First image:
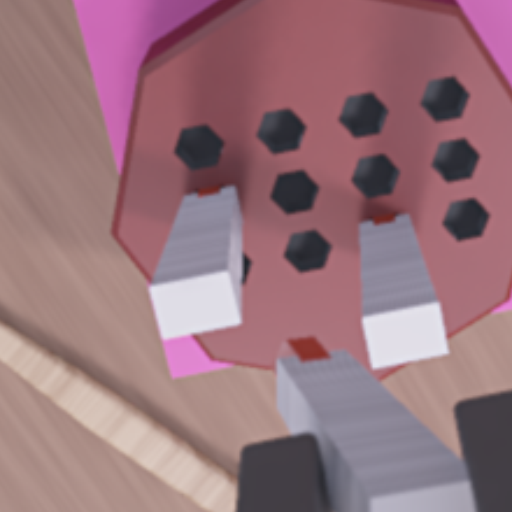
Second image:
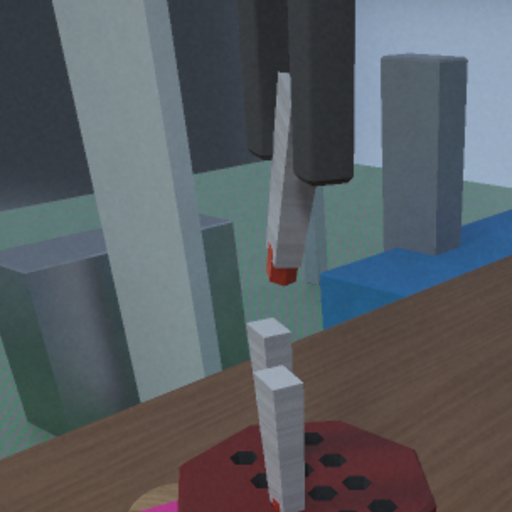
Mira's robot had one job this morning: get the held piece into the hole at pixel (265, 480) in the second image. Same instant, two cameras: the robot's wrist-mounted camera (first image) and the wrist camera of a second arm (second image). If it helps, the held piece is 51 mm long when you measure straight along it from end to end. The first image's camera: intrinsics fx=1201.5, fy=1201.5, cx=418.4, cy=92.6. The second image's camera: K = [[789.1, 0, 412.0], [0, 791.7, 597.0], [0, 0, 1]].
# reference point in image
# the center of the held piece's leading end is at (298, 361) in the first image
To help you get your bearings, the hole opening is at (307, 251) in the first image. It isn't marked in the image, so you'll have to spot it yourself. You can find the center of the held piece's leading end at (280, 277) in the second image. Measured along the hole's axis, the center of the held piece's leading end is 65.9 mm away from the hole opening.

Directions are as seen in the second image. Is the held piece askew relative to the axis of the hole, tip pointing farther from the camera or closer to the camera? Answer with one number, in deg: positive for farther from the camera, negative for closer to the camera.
15

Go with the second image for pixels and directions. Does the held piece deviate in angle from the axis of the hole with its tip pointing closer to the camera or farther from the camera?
farther

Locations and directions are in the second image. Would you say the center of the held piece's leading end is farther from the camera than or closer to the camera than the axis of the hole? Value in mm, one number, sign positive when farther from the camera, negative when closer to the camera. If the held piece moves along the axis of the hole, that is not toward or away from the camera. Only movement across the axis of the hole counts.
4.0

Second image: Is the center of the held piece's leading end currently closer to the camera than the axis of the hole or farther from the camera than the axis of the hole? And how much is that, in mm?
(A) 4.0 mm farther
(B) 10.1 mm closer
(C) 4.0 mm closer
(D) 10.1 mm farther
A

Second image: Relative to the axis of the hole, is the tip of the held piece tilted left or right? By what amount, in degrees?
9 degrees left

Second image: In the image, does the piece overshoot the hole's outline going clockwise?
Yes.

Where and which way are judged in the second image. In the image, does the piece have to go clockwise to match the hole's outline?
No.
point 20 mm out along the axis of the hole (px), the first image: (308, 293)
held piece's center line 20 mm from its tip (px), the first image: (340, 416)
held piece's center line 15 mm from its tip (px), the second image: (286, 228)
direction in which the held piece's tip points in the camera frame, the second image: [-0.24, 0.57, 0.79]
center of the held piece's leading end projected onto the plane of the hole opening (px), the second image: (293, 472)
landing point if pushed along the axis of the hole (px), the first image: (298, 203)

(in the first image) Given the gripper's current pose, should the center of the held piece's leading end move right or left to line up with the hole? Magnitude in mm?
1.7 mm right
